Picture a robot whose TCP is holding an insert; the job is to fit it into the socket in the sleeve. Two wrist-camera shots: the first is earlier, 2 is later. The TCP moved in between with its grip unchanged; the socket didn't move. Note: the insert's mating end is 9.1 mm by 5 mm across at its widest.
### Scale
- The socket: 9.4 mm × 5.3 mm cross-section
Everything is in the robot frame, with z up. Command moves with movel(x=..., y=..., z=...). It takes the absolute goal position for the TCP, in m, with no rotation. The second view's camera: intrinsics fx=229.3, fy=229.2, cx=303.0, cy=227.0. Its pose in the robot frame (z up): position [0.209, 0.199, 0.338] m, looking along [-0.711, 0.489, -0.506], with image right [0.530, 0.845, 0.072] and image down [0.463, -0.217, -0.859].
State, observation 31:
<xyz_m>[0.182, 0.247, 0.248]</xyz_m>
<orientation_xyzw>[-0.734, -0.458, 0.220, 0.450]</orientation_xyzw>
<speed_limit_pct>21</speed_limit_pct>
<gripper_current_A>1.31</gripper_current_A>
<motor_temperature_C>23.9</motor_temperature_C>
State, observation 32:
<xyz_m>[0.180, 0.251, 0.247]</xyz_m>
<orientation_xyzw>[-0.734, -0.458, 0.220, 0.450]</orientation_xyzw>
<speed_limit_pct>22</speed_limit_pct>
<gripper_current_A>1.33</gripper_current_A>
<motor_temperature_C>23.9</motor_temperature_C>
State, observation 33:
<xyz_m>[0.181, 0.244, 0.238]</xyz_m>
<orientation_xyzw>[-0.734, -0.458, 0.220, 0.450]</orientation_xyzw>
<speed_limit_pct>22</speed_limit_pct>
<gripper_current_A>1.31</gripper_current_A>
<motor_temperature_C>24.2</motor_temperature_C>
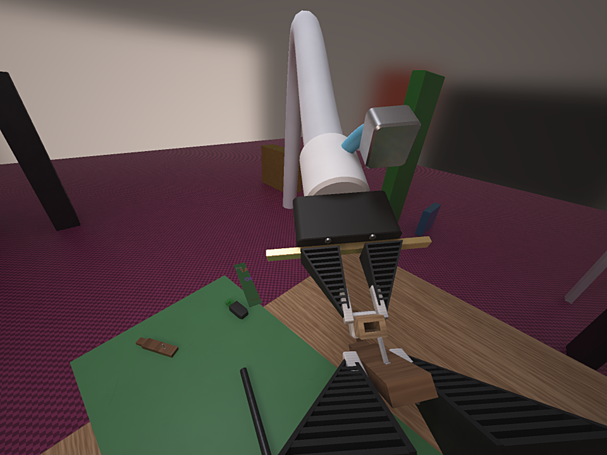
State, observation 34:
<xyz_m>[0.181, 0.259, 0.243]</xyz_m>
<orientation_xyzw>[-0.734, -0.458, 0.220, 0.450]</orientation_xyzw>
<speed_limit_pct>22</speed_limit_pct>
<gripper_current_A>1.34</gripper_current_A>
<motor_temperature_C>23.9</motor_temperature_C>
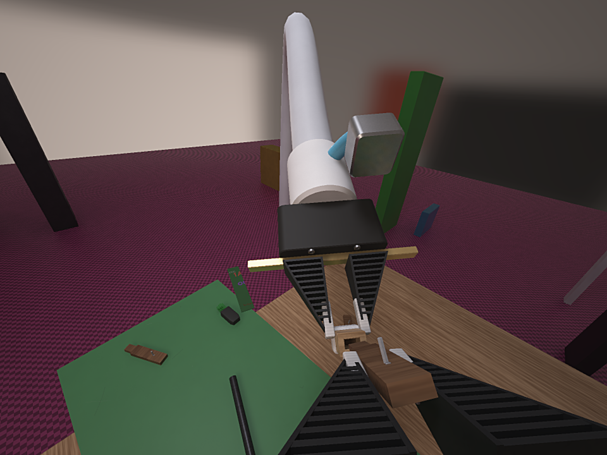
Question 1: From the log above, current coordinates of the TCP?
[0.181, 0.259, 0.243]

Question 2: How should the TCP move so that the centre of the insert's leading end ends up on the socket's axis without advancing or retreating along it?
movel(x=0.181, y=0.259, z=0.243)
